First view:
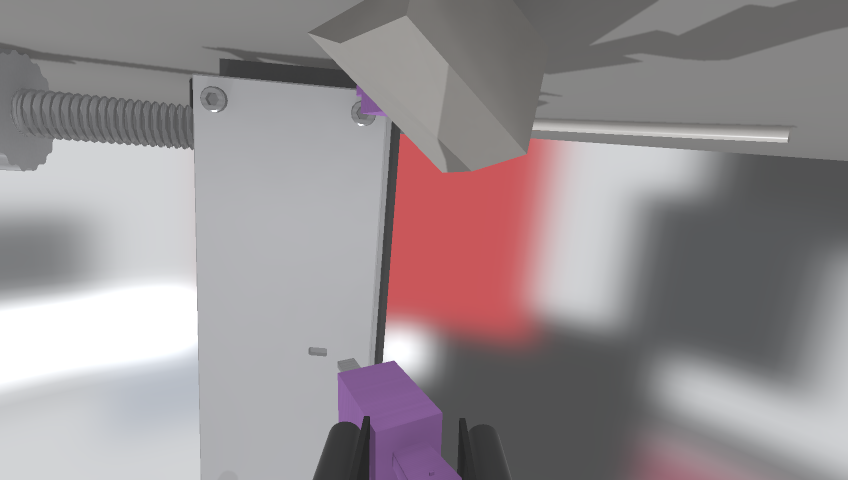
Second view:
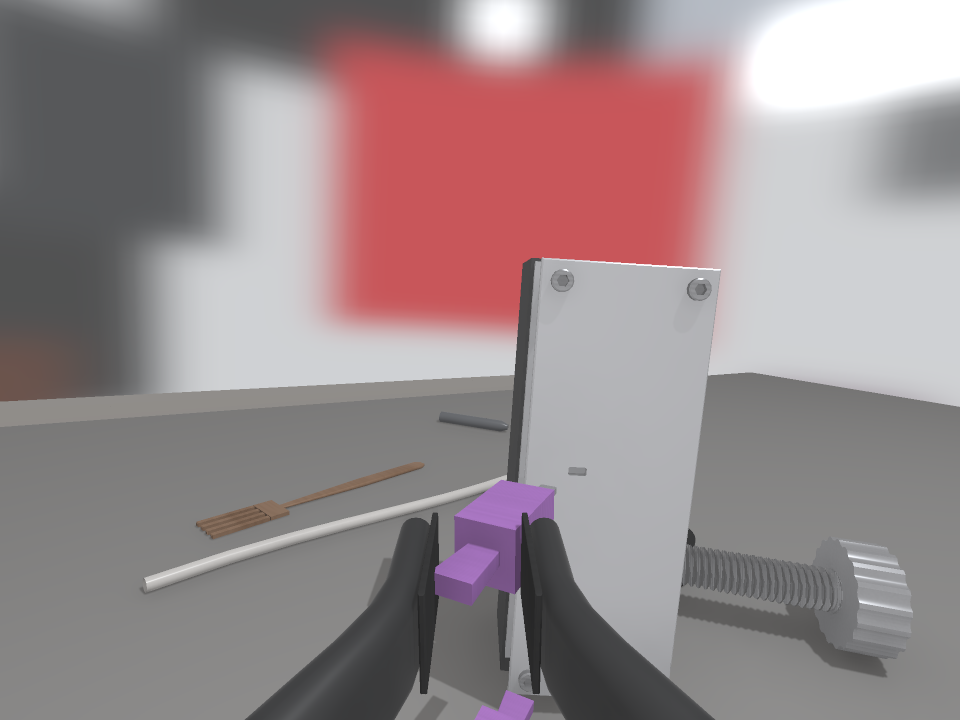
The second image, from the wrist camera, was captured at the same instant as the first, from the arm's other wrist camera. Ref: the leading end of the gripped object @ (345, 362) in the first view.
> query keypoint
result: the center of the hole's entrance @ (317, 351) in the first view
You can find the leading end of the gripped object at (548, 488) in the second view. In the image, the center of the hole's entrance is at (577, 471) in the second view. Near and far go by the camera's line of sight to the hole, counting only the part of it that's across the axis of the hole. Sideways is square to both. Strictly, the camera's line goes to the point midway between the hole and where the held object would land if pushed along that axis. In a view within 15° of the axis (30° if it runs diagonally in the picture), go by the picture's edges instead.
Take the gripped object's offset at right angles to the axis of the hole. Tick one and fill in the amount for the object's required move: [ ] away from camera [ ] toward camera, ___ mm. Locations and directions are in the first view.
Away from camera, 5 mm
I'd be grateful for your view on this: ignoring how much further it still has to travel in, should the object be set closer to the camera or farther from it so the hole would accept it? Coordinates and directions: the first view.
farther
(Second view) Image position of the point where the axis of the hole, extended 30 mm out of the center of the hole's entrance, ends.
(605, 522)
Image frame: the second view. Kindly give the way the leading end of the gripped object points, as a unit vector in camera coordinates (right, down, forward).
[0.46, -0.12, 0.88]
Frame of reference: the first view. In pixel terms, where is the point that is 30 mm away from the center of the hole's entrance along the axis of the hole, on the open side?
(282, 420)
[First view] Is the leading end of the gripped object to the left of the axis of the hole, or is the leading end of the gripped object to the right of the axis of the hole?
right
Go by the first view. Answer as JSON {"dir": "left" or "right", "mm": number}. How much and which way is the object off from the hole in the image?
{"dir": "right", "mm": 8}
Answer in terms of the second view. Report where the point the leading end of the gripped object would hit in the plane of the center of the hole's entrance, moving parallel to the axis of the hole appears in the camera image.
(544, 476)
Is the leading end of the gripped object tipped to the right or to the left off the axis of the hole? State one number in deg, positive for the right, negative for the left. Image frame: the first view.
-25
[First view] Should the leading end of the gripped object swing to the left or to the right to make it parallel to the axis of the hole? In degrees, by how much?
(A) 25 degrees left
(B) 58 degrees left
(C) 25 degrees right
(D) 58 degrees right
C
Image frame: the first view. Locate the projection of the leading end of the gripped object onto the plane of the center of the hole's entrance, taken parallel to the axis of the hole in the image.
(351, 347)
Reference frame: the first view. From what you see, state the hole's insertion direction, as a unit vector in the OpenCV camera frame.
[0.00, -0.21, 0.98]
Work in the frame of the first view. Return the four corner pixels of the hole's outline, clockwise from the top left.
(308, 346), (327, 348), (326, 356), (308, 355)
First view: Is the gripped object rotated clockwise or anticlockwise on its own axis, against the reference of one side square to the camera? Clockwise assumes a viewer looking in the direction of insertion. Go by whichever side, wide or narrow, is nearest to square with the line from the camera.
clockwise
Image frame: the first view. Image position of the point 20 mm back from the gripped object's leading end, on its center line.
(375, 405)
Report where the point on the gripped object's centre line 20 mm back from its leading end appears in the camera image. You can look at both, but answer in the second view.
(517, 520)
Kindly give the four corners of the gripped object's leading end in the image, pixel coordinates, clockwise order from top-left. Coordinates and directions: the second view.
(540, 483), (557, 486), (556, 493), (540, 490)
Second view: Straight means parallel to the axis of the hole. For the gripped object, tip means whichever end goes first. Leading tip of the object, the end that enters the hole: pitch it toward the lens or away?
Toward the lens
